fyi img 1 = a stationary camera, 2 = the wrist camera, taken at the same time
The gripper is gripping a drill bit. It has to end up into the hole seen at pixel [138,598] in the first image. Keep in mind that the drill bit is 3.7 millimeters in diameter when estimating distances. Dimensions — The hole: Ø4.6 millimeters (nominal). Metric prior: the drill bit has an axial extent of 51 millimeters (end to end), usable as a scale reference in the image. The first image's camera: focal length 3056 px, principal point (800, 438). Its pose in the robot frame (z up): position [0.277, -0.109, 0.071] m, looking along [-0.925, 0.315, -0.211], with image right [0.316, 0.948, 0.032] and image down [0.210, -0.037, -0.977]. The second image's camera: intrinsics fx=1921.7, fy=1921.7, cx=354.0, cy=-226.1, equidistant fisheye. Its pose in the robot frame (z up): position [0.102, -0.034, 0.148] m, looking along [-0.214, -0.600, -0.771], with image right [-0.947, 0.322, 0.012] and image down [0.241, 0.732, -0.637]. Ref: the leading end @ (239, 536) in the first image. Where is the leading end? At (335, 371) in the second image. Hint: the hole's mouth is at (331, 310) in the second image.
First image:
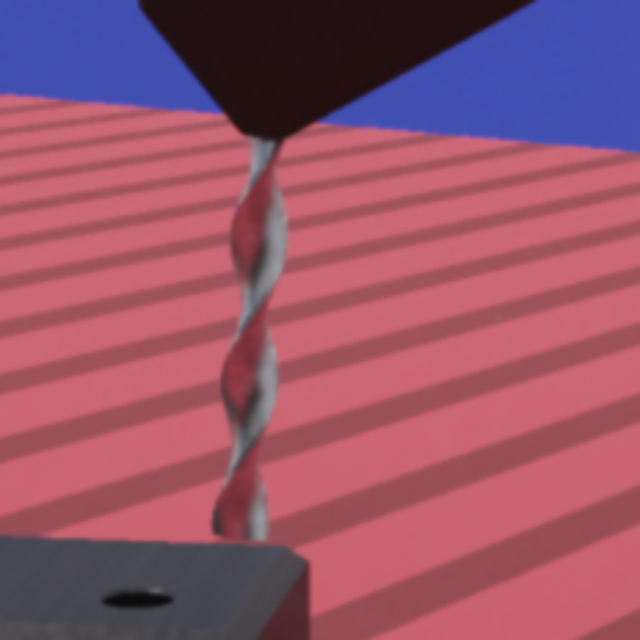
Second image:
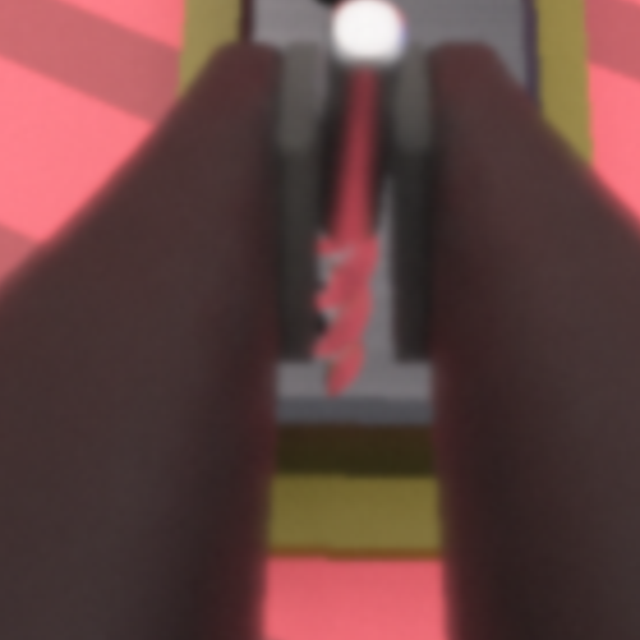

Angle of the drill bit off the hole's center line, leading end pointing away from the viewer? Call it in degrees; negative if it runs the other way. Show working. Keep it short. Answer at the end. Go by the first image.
If it were straight, the drill bit would be seen about 76° from end-on
It's seen about 77° from end-on
Its top leans 77 - 76 = 1° away from the viewer, so its leading end points toward the viewer
=> -1
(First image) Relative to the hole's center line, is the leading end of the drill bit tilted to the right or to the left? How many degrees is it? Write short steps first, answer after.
Leading end at (239, 536)
20 mm back along its center line: (259, 226)
If it were straight, that would be at (237, 226)
The difference has a component of 22.4 px to the right
At about 16.22 px/mm, that's 22.4 / 16.22 = 1.4 mm
Its top leans asin(1.4 / 20) = 4° that way, so its leading end points to the left
=> Left, 4°
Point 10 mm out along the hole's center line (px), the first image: (136, 446)
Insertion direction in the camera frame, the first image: [-0.03, 0.98, 0.21]
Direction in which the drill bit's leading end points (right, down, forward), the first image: [-0.10, 0.98, 0.19]
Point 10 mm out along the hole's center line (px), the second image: (331, 252)
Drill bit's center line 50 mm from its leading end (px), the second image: (366, 34)
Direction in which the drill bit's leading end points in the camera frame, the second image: [-0.04, 0.59, 0.81]
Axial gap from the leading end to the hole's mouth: 4.2 mm
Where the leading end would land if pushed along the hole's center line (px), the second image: (335, 392)
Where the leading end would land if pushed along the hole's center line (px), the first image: (239, 600)
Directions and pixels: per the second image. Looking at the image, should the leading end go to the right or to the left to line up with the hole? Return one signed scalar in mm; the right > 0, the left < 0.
-0.3
